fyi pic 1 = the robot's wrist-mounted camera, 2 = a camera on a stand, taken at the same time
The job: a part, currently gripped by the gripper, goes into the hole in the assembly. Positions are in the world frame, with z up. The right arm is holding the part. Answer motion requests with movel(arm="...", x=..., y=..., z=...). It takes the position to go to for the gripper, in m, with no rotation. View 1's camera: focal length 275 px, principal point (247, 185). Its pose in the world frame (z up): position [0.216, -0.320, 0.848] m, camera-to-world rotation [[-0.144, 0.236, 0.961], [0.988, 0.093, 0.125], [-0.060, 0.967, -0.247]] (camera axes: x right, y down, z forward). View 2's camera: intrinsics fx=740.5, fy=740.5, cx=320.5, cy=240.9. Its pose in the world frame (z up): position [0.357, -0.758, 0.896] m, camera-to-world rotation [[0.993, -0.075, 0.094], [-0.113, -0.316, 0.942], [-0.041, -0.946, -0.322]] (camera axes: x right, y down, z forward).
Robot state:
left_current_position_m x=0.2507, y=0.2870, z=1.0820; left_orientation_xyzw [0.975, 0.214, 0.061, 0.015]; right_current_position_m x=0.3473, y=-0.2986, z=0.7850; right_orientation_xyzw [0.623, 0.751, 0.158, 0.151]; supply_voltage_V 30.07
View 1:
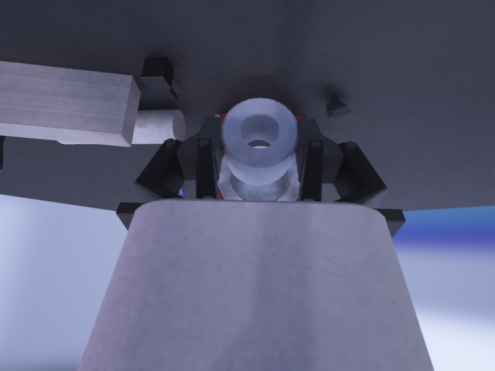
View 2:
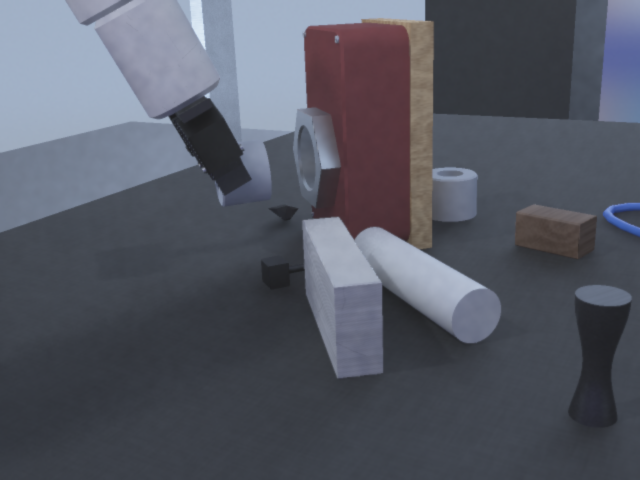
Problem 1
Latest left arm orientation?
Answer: [0.975, 0.214, 0.061, 0.015]
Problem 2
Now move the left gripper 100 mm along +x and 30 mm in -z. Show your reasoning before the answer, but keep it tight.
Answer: Now at x=0.2507, y=0.2870, z=1.0820
Move by x=0.1000, y=0.0000, z=-0.0300
x: 0.2507 + 0.1000 = 0.3507
y: 0.2870 + 0.0000 = 0.2870
z: 1.0820 - 0.0300 = 1.0520
So: movel(arm="left", x=0.3507, y=0.2870, z=1.0520)
